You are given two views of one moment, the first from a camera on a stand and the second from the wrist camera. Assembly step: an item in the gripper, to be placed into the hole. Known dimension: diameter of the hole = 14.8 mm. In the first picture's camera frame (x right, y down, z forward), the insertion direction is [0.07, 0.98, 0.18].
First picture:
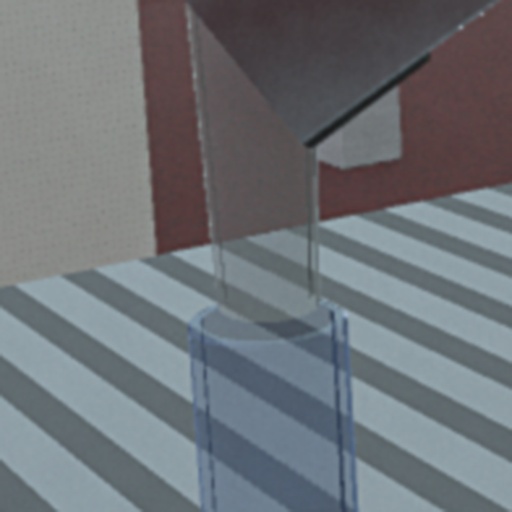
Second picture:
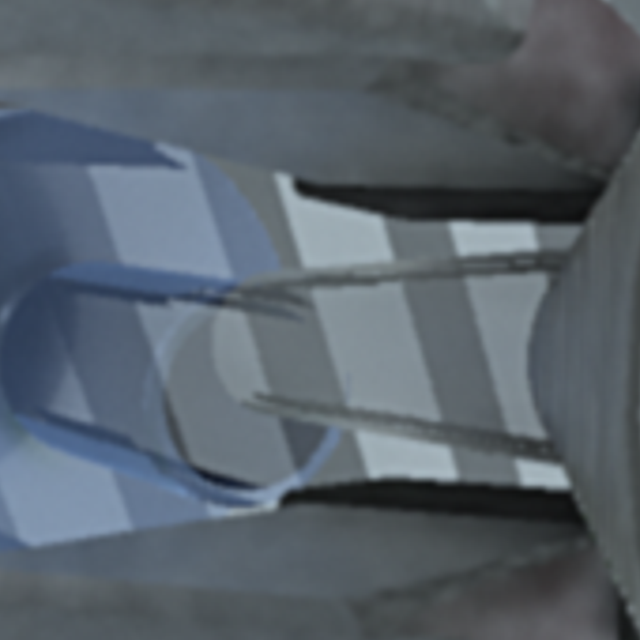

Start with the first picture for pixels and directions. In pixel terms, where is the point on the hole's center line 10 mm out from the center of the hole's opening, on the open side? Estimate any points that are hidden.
(261, 231)
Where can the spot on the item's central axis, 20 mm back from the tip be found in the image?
(257, 125)
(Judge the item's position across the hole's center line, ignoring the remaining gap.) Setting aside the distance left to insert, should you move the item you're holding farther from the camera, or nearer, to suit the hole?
Farther
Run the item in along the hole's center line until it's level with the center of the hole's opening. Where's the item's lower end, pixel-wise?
(270, 331)
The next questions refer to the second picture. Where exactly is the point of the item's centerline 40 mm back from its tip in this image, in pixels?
(616, 359)
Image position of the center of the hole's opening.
(252, 397)
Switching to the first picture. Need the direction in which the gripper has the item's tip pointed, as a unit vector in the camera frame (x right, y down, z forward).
[0.07, 0.97, 0.25]
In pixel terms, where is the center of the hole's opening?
(267, 318)
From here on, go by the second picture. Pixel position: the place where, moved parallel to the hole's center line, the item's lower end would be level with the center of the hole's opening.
(256, 338)
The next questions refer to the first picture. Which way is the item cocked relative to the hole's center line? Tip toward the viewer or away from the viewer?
away
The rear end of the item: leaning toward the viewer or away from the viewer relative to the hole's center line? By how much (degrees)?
toward, 4°
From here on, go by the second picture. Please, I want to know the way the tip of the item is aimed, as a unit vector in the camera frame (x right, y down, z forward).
[-0.64, -0.05, 0.76]
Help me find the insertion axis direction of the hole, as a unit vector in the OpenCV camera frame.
[-0.64, -0.12, 0.76]
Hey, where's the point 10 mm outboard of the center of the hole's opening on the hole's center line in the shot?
(318, 413)
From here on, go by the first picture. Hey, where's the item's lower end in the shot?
(268, 303)
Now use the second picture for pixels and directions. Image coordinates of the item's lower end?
(277, 342)
